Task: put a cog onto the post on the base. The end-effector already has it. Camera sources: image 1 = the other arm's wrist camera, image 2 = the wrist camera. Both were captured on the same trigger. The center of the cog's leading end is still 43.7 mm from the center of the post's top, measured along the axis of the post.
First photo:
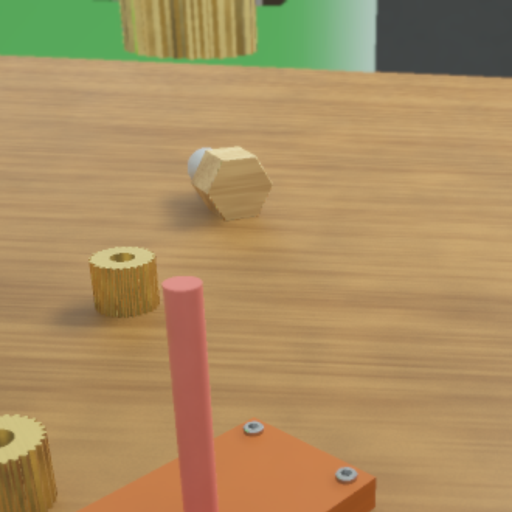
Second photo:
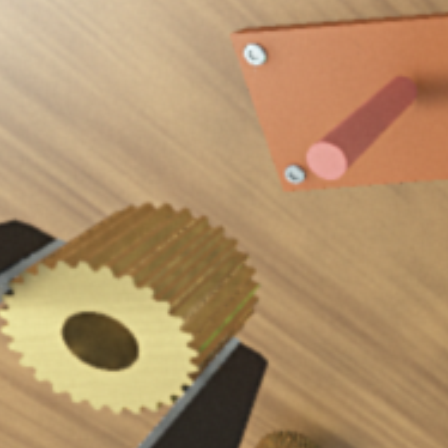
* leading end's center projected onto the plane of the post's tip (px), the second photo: x=288, y=178
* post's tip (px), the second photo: x=326, y=161
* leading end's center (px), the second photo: x=178, y=274
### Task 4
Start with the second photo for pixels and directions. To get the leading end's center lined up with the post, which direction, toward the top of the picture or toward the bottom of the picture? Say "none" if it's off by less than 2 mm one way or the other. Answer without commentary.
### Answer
up
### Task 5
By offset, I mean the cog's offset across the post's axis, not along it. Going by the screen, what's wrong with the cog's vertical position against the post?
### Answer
It's low
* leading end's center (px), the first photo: x=191, y=49
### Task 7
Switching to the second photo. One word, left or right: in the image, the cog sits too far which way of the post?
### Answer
left
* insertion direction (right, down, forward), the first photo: [-0.04, 0.88, 0.47]
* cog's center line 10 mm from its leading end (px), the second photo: x=142, y=306
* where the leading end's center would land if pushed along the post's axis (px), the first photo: x=206, y=267
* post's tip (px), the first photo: x=182, y=283
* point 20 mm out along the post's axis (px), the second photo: x=288, y=196
